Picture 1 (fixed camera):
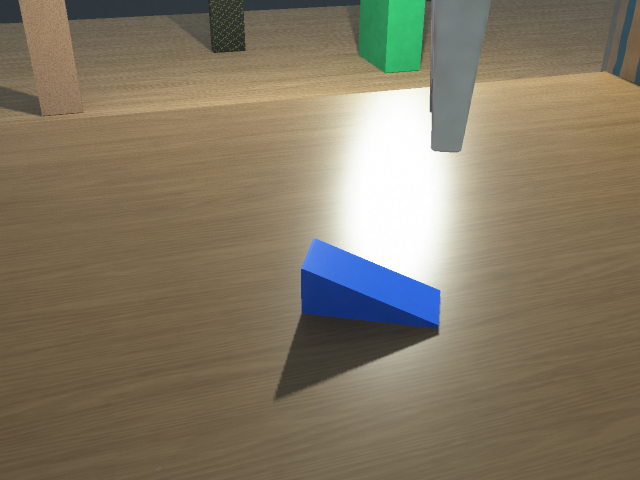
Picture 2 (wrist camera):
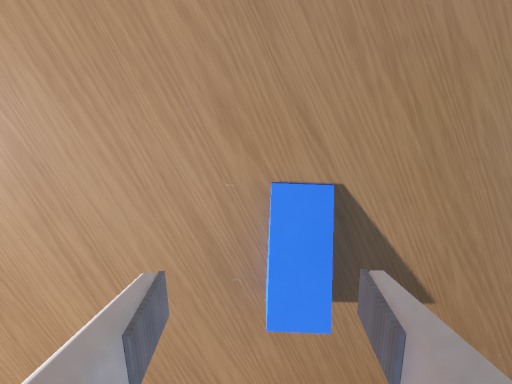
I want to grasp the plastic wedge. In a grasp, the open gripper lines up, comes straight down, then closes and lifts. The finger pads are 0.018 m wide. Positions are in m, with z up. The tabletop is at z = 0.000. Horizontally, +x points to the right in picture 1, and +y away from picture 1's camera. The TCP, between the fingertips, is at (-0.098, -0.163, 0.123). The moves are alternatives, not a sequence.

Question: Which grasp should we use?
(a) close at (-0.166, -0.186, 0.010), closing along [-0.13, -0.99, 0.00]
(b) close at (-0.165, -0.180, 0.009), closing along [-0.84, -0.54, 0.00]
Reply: (a)

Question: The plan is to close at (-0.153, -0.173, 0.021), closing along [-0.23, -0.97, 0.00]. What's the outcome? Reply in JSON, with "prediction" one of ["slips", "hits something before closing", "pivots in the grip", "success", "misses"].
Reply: {"prediction": "success"}

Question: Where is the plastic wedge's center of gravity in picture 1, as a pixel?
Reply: (354, 286)

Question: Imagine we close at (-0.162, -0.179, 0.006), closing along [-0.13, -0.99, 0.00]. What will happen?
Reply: It's held firmly, and lifts cleanly.

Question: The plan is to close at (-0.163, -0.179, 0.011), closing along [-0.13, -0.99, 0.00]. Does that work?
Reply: Yes.

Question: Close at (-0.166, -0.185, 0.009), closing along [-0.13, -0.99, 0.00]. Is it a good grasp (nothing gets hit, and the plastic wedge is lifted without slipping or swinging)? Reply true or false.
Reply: true
